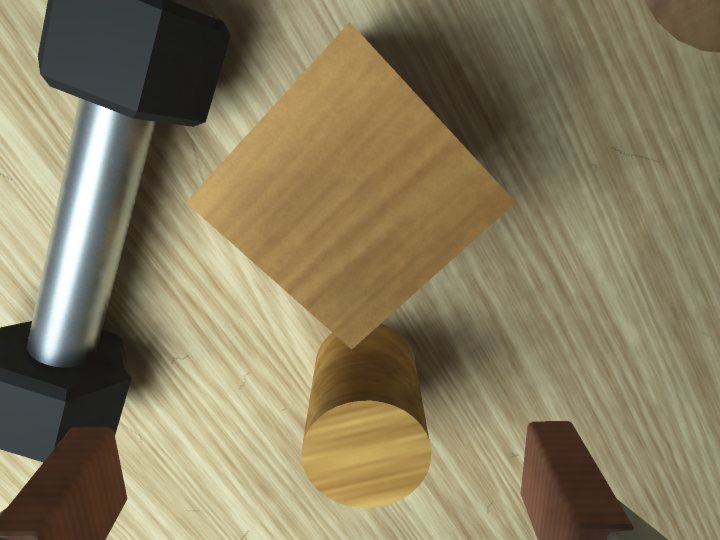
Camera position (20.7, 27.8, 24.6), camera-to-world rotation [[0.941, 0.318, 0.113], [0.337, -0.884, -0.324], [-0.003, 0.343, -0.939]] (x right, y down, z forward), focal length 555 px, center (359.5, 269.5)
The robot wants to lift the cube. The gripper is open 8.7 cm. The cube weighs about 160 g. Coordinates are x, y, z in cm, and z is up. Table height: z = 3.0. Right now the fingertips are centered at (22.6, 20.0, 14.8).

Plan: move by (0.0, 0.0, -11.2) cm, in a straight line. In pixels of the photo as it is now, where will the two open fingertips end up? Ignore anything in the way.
(233, 279) and (447, 276)

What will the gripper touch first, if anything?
Nothing

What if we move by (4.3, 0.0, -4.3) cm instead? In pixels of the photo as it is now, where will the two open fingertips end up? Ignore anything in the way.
(321, 408) and (615, 404)

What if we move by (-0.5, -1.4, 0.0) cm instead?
(88, 508) and (476, 503)

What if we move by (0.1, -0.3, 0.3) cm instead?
(121, 485) and (526, 480)

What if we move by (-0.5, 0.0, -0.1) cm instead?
(103, 454) and (502, 449)

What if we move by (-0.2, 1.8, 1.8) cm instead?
(89, 447) and (584, 441)

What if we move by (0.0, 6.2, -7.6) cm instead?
(260, 146) and (543, 141)

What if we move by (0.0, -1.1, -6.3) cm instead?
(193, 361) and (457, 358)
